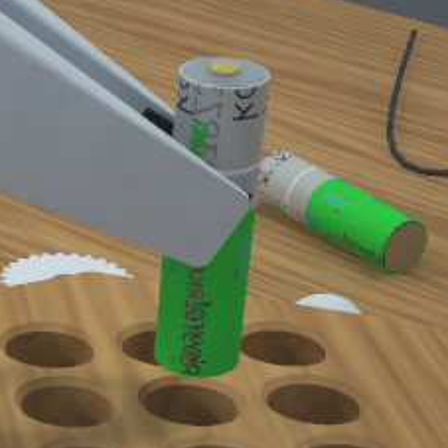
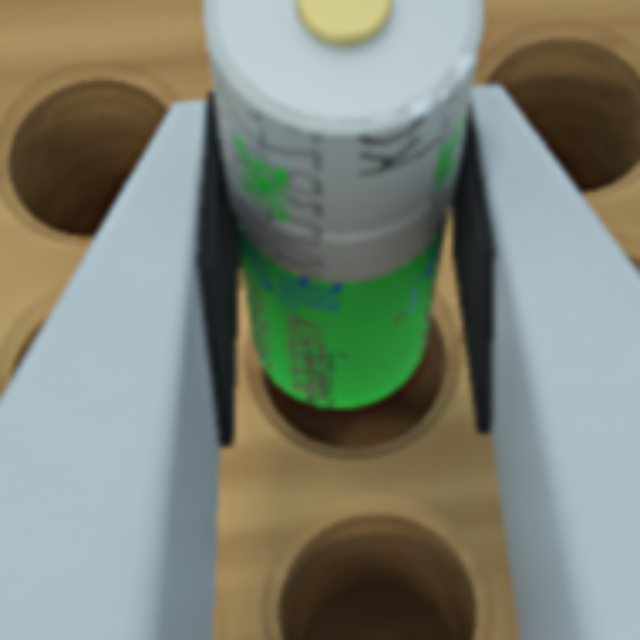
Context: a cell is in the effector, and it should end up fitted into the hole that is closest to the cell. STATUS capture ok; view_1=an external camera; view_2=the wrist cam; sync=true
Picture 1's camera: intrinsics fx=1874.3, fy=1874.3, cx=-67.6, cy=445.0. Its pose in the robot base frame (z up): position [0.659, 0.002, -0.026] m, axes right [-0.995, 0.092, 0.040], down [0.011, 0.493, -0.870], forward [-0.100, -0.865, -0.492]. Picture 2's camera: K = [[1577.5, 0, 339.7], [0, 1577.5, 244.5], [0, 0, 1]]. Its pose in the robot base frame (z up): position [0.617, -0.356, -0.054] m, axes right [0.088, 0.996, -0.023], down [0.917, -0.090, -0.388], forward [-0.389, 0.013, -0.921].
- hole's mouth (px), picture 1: (191, 399)
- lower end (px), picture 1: (196, 358)
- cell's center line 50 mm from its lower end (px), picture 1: (217, 141)
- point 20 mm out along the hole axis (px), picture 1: (202, 317)
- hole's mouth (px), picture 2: (353, 353)
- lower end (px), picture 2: (339, 323)
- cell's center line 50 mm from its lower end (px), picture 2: (342, 107)
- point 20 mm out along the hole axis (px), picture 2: (349, 287)
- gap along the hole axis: 10 mm
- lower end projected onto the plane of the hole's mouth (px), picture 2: (341, 353)
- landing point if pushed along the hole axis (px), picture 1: (191, 397)
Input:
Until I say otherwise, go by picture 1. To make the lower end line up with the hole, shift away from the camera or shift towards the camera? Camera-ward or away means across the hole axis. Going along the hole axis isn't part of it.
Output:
towards
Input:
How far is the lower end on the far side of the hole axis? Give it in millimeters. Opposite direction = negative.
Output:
1
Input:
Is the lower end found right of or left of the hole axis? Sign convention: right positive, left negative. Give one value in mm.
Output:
0
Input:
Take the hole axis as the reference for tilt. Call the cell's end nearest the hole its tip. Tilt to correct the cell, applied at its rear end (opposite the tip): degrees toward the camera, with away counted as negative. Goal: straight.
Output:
-2°
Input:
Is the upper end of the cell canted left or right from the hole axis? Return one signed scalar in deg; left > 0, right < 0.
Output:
1
